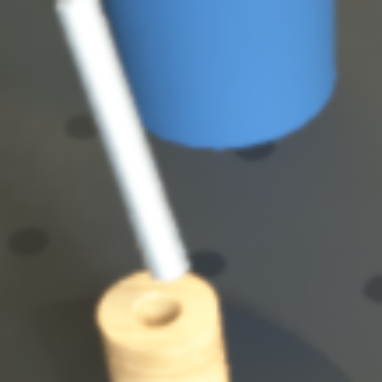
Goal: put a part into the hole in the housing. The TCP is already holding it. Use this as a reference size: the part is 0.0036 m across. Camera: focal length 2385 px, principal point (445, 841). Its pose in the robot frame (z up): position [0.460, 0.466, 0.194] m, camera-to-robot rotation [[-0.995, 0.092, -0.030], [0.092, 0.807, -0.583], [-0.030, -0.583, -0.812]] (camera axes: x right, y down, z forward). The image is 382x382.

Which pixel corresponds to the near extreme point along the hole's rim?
(160, 325)

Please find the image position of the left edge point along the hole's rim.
(134, 313)

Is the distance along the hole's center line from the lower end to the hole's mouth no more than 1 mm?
no

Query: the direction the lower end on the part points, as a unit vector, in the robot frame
[-0.20, 0.37, -0.91]

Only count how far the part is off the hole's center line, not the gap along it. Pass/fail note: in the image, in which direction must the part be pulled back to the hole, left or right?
Left

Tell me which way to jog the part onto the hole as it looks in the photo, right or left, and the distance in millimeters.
Left, 1.7 millimeters

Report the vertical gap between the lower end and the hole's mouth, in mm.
4.2

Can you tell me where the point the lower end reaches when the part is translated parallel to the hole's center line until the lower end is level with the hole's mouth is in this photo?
(176, 312)

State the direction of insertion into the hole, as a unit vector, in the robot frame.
[0.00, 0.00, -1.00]

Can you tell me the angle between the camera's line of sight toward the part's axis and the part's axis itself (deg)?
72.9

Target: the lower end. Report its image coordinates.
(171, 275)

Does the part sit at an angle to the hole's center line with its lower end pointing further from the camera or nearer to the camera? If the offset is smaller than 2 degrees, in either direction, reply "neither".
nearer

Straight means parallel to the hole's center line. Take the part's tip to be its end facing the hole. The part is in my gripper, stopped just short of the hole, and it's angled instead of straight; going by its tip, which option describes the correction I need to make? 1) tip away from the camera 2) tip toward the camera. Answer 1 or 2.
1

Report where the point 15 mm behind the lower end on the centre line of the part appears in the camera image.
(114, 112)

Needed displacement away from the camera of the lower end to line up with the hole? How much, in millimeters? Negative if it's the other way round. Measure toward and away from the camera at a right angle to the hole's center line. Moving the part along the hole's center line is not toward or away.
0.6

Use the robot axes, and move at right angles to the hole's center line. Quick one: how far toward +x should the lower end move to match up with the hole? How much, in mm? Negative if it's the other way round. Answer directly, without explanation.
1.7

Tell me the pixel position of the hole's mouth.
(157, 310)
